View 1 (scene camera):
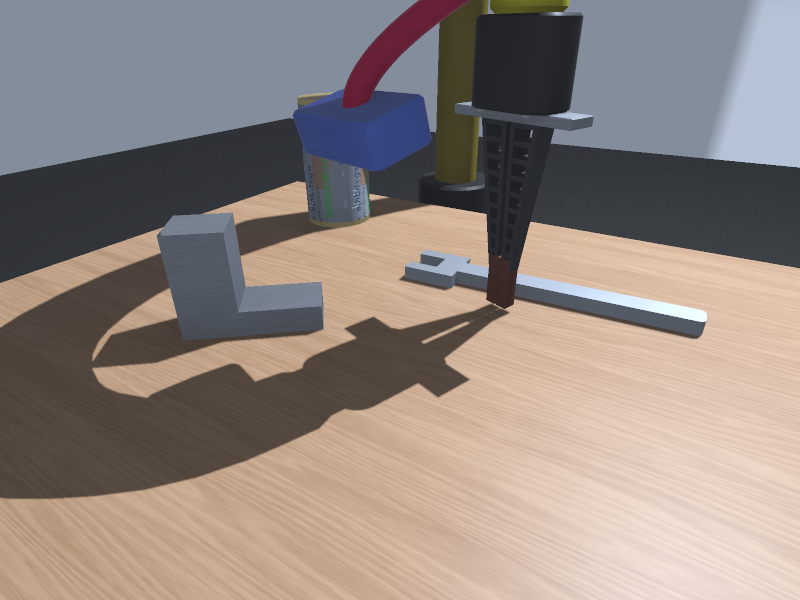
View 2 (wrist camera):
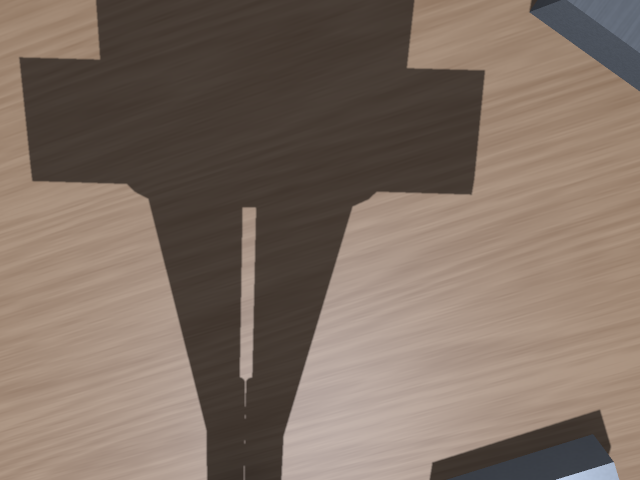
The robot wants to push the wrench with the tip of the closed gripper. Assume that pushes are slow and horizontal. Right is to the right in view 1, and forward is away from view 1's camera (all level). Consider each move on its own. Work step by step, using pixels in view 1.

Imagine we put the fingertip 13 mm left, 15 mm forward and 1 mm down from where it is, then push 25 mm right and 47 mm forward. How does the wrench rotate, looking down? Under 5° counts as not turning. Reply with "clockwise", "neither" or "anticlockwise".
Center of mass: (529, 287)
Path: (478, 293) to (501, 267)
Looking along the push, its line passes 31 mm left of the center of mass.
Pushing on the left turns it clockwise.
Answer: clockwise

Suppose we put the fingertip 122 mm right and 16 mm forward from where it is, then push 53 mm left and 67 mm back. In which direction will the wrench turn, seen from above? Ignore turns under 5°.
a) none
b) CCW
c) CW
Center of mass: (529, 287)
Path: (659, 291) to (624, 341)
Looking along the push, its line passes 79 mm left of the center of mass.
Pushing on the left turns it clockwise.
Answer: c

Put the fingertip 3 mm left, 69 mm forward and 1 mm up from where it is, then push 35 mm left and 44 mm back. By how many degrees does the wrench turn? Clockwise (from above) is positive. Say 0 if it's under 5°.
Center of mass: (529, 287)
Path: (482, 262) to (444, 286)
Looking along the push, its line passes 51 mm right of the center of mass.
Pushing on the right turns it counterclockwise.
Answer: -24

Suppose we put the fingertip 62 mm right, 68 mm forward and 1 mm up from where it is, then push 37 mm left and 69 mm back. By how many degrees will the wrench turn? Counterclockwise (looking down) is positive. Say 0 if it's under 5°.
Center of mass: (529, 287)
Path: (559, 261) to (535, 301)
Looking along the push, its line passes 10 mm left of the center of mass.
Pushing on the left turns it clockwise.
Answer: -22

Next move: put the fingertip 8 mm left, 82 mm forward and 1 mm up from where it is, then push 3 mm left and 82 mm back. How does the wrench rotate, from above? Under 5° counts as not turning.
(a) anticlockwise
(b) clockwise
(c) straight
Center of mass: (529, 287)
Path: (473, 256) to (483, 301)
Looking along the push, its line passes 38 mm right of the center of mass.
Pushing on the right turns it counterclockwise.
Answer: a

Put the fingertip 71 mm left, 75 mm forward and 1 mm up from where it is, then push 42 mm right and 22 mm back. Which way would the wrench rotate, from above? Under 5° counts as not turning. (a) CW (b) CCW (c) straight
Center of mass: (529, 287)
Path: (400, 260) to (451, 270)
Looking along the push, its line passes 1 mm right of the center of mass.
That leaves almost no lever to turn it.
Answer: c

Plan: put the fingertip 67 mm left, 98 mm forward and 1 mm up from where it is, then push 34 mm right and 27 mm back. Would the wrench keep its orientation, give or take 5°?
Center of mass: (529, 287)
Path: (405, 249) to (445, 261)
The line of the push goes through the center of mass.
That leaves almost no lever to turn it.
Answer: Yes.

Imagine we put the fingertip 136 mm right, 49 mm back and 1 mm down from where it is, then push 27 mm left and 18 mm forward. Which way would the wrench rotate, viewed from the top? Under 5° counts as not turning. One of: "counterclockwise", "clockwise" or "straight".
Center of mass: (529, 287)
Path: (729, 339) to (673, 324)
The line of the push goes through the center of mass.
That leaves almost no lever to turn it.
Answer: straight
